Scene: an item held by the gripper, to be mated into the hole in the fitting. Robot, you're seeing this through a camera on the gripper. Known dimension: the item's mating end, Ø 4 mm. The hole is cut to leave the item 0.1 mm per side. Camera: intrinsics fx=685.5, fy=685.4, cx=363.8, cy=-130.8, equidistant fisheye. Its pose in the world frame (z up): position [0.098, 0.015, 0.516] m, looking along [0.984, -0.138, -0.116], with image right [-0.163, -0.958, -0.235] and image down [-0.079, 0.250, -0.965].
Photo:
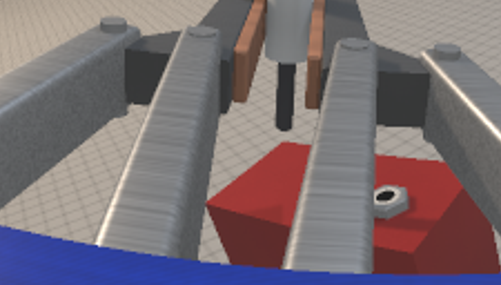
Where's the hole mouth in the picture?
[385, 196]

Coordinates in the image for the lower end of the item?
[283, 128]

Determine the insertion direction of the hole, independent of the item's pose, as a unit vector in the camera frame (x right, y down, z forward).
[0.23, 0.97, 0.12]

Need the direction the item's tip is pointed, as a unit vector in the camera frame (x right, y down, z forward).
[-0.08, 0.99, 0.09]

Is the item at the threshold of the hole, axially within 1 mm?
No

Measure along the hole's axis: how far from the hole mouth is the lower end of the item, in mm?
18 mm

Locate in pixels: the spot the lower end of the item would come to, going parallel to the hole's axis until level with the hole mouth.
[304, 192]

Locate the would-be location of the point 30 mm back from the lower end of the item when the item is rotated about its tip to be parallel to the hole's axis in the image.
[246, 6]

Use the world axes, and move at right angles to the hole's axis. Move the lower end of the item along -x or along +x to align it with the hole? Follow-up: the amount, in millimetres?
-x, 11 mm

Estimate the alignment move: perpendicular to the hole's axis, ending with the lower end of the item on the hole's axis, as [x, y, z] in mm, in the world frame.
[-11.0, -17.4, 0.0]

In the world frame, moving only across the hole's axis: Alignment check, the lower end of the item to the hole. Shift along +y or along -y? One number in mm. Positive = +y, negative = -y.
-17

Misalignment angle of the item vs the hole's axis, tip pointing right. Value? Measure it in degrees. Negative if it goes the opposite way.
-18

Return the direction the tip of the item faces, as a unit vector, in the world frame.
[0.02, 0.31, -0.95]

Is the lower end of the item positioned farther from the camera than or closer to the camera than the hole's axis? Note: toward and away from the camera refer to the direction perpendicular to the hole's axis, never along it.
Farther

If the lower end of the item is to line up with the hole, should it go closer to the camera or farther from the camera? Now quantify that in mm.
Closer, 11 mm
